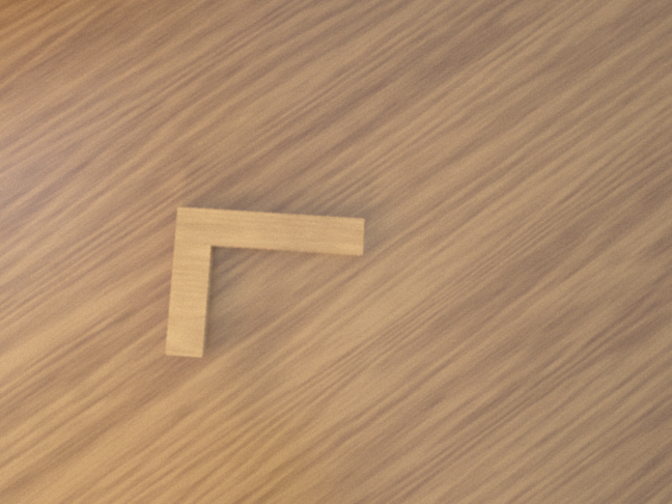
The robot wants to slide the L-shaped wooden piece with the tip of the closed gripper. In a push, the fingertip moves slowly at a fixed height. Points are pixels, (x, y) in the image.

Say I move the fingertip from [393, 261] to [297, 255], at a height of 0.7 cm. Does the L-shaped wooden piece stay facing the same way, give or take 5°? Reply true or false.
true
